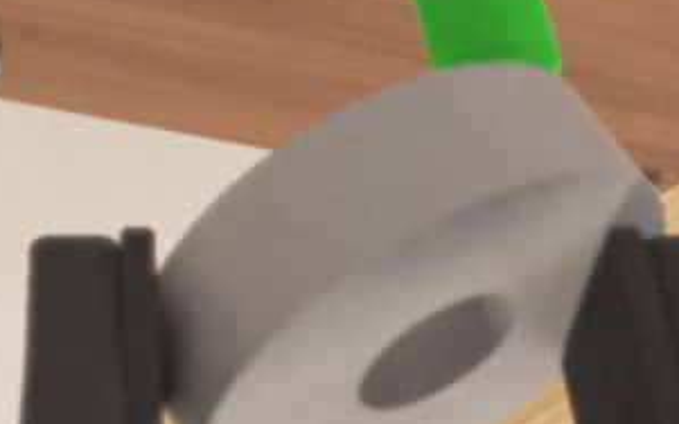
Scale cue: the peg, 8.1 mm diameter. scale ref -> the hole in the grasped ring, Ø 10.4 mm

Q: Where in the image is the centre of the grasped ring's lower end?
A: (362, 238)
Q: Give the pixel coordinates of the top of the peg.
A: (501, 84)
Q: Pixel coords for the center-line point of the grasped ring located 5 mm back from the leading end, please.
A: (408, 306)
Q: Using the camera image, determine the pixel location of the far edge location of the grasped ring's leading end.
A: (399, 335)
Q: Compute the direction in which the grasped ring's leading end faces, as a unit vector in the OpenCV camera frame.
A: [-0.41, -0.64, 0.65]
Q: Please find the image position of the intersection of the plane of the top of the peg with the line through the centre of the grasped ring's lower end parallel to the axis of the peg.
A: (327, 75)
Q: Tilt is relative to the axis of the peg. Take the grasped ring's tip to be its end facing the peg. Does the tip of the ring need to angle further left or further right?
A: Further right
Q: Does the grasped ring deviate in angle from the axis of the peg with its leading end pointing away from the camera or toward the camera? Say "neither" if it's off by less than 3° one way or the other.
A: neither
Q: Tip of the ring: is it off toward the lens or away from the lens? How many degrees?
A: Away from the lens, 2°
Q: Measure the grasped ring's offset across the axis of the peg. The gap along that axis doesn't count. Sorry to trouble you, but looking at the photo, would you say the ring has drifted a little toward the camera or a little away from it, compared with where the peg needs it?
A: toward
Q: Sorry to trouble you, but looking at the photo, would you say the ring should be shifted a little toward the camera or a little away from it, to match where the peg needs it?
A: away
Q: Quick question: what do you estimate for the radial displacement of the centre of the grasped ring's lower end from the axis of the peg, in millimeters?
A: 12 mm
